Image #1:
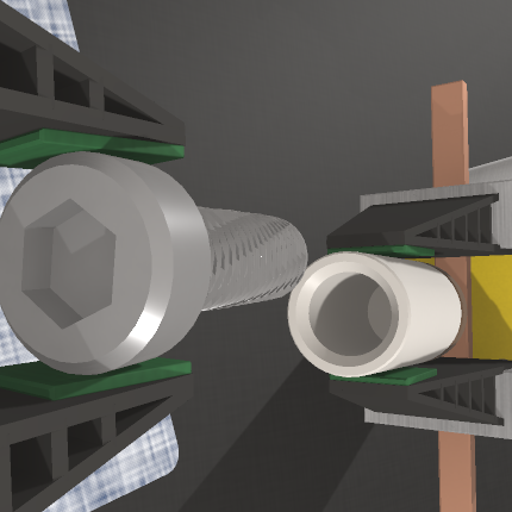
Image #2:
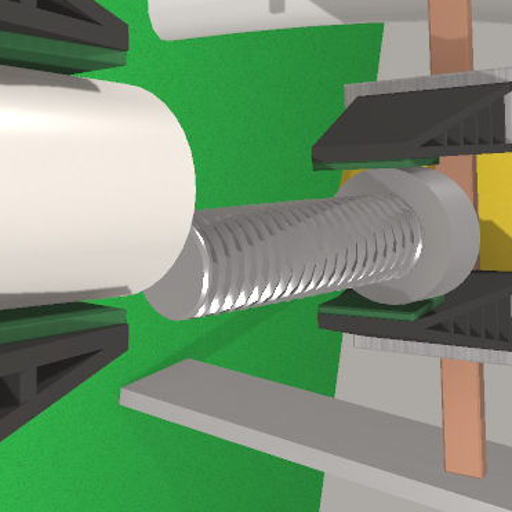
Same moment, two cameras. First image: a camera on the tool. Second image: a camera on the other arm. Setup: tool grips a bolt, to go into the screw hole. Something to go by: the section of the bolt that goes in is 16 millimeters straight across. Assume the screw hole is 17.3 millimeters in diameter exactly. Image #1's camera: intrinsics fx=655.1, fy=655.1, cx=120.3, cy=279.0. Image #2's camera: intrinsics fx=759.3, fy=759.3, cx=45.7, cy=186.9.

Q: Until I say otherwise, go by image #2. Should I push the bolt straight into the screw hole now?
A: No. Tilt the bolt's back end 3.5° toward the bottom of the picture and 8.1° further from the camera, pivoting on its tip. Move the bolt 10.4 mm toward the top of the picture and 7.8 mm nearer to the camera. Then slide it straight in.
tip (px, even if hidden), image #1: (267, 257)
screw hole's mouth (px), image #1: (344, 314)
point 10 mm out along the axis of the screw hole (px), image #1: (323, 314)
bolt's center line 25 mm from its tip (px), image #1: (211, 259)
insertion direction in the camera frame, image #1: [0.65, 0.03, 0.76]
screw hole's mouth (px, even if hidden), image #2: (113, 190)
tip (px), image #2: (167, 267)
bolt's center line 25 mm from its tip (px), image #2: (284, 250)
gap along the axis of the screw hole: 18.6 mm
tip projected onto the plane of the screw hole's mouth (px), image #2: (72, 274)
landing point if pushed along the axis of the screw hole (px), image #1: (310, 261)
